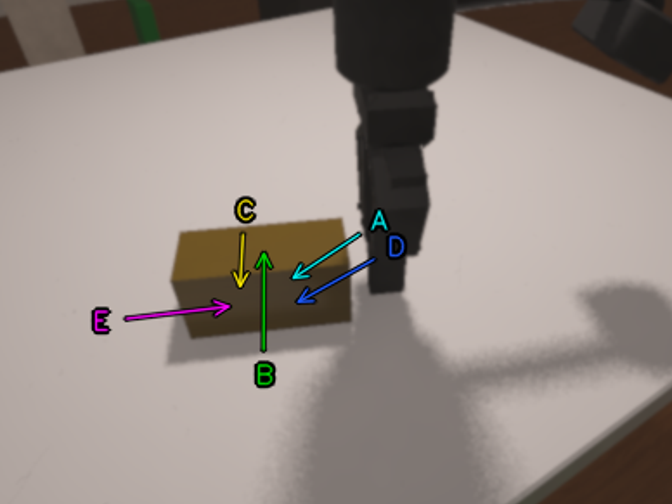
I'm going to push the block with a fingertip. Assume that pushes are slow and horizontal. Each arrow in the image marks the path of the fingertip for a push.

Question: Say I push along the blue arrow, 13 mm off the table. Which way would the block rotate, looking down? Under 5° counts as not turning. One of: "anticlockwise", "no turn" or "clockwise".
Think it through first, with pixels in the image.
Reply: The push goes from (374, 259) to (298, 301).
In the image, it goes mostly left.
The center of mass is at (267, 277). Projected to the push's height, it's at (269, 289).
The push's line passes below the center of mass.
Pushing left, below the center of mass, turns it clockwise.
Answer: clockwise
